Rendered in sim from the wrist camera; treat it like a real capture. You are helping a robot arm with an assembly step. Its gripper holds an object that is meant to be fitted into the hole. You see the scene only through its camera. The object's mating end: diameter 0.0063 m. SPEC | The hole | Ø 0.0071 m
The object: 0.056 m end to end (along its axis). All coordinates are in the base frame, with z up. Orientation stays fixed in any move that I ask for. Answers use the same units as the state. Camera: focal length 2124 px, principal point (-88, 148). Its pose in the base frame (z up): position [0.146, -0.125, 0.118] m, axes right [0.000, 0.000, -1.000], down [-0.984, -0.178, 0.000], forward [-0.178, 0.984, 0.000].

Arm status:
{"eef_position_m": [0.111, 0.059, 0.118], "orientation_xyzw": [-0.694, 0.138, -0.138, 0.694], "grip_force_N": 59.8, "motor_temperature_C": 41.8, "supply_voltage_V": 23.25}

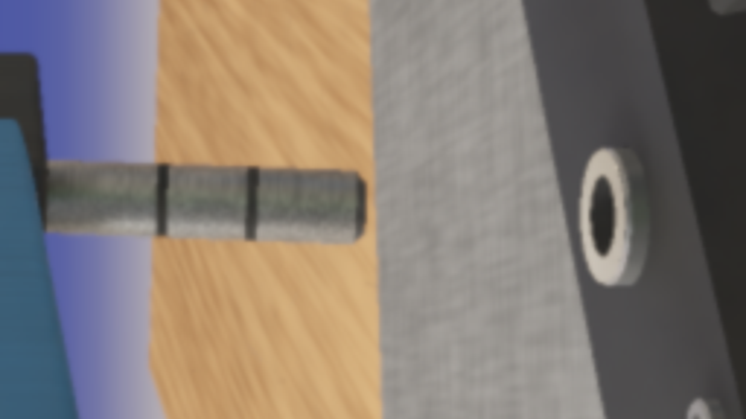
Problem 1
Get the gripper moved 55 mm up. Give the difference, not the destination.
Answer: [0.000, 0.000, 0.055]
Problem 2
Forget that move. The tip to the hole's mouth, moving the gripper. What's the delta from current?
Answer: [-0.001, 0.003, -0.021]
